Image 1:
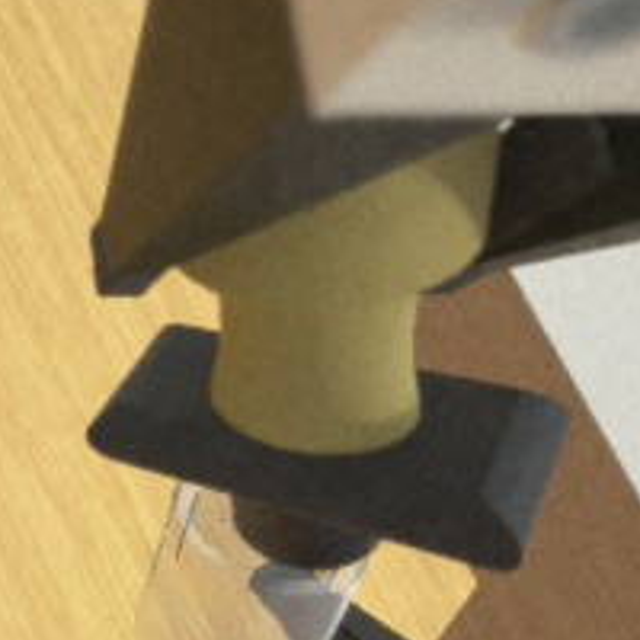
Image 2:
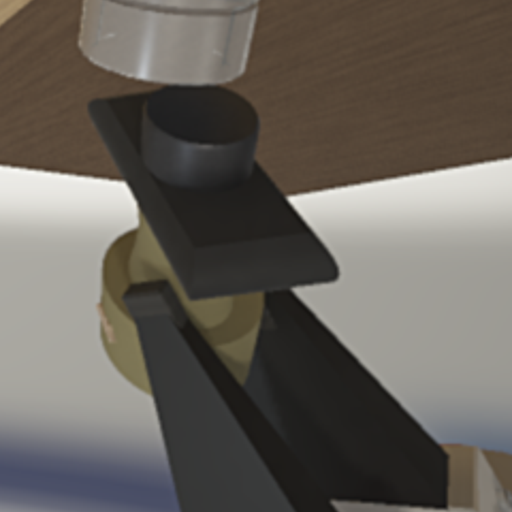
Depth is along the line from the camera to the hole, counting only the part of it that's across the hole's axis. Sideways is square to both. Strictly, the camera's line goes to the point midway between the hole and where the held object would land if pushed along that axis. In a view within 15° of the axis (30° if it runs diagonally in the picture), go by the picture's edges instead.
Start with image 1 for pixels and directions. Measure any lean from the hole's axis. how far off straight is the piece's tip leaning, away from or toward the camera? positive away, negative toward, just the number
+10°

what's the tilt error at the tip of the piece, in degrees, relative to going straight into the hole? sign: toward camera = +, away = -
-10°

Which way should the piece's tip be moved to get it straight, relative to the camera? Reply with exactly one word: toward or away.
toward

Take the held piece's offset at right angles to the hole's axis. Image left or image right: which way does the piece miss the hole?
Image right

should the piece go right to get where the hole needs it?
no

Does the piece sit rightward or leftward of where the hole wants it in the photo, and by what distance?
Rightward, 3.7 mm

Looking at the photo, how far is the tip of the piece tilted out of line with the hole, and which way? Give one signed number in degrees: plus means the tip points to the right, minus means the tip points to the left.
13°

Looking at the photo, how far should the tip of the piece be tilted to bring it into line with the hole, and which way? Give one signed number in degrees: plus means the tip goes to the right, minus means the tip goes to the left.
-13°

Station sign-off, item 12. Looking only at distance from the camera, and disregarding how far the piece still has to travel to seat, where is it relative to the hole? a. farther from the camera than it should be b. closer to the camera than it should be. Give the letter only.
b

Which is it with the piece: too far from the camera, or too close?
Too close to the camera, 6.1 mm.

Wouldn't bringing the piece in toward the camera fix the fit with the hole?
No
